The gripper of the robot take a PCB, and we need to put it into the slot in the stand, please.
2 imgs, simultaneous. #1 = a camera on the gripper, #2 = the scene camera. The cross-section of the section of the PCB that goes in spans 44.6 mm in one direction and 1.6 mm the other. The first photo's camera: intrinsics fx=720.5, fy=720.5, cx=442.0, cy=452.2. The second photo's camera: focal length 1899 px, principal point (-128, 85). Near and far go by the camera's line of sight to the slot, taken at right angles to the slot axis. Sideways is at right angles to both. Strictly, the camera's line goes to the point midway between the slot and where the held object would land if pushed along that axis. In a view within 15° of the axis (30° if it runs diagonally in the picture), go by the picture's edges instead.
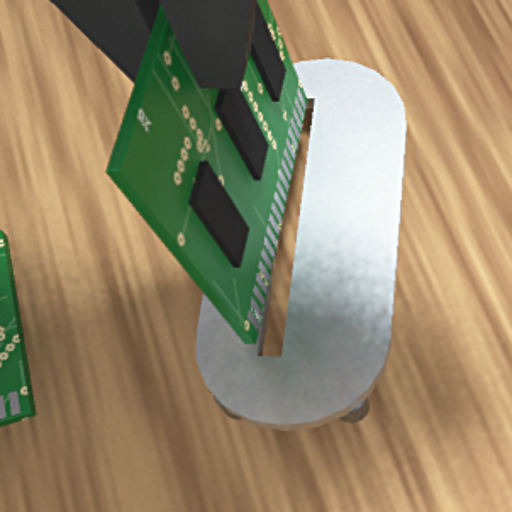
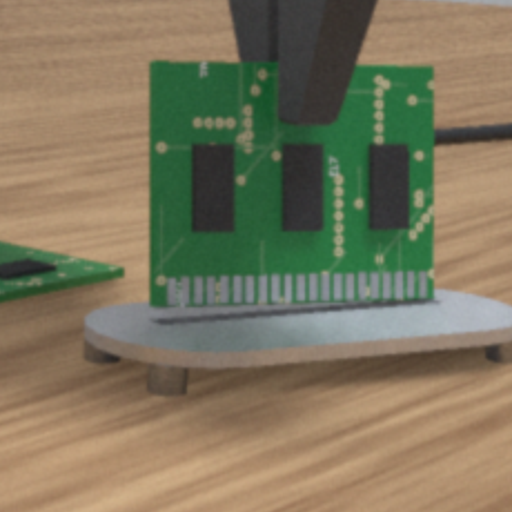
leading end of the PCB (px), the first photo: (279, 214)
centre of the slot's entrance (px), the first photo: (288, 218)
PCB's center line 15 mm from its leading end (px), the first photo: (236, 136)
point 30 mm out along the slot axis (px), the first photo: (226, 43)
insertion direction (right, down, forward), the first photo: [0.03, 0.34, 0.94]
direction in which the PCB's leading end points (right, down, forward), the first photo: [0.16, 0.37, 0.91]
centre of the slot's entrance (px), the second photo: (300, 311)
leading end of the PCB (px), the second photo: (295, 303)
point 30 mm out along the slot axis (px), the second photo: (312, 94)
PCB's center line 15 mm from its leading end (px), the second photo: (295, 194)
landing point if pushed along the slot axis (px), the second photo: (295, 309)
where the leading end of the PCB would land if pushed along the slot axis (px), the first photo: (280, 217)
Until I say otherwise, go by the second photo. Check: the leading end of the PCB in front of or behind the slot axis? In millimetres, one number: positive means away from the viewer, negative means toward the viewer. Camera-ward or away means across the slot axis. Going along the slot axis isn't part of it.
1
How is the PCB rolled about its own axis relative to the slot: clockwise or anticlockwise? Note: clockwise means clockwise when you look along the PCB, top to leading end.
clockwise
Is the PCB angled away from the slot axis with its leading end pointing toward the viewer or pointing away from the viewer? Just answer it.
toward
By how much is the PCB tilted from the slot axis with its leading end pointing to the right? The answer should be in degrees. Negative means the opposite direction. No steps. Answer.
3
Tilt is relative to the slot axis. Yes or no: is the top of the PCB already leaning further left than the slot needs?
yes
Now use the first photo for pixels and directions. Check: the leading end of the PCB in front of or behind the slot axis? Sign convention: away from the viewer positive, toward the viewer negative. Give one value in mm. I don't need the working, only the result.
0
